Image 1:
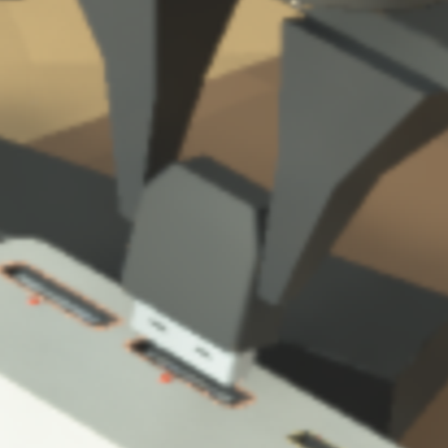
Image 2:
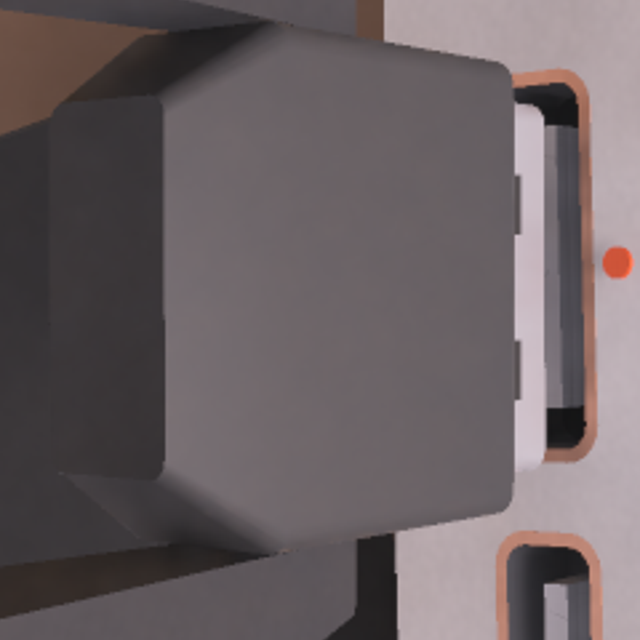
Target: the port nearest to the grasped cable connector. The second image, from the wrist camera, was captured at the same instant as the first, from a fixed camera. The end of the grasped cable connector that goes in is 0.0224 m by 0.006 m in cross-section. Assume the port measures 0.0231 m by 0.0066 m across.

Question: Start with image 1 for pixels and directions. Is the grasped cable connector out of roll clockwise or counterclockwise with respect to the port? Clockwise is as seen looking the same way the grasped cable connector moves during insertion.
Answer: Clockwise

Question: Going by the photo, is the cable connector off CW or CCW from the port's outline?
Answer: It's off 1.7° CW.

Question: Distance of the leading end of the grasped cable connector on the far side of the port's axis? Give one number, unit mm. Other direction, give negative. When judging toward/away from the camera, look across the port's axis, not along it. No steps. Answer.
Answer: 1.1

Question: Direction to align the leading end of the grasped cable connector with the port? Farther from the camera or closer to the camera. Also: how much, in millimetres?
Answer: 1.1 mm closer

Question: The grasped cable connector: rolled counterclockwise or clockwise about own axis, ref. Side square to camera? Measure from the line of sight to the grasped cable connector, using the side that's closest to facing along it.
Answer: Clockwise

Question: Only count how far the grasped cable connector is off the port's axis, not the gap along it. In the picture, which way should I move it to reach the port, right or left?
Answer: right

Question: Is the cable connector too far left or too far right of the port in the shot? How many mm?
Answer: Left, 0.9 mm
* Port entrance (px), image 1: (189, 371)
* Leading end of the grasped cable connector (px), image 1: (188, 352)
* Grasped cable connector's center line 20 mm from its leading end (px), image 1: (215, 241)
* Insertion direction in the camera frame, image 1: [-0.22, 0.83, 0.51]
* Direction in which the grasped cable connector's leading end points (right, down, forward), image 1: [-0.22, 0.83, 0.51]
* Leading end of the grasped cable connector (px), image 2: (508, 287)
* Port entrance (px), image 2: (540, 266)
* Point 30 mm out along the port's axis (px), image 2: (167, 260)
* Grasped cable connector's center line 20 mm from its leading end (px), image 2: (271, 287)
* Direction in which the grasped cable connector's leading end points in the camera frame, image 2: [0.53, 0.00, 0.85]
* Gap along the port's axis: 2.8 mm
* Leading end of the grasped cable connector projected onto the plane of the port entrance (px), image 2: (535, 287)
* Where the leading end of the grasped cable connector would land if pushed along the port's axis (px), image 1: (184, 367)
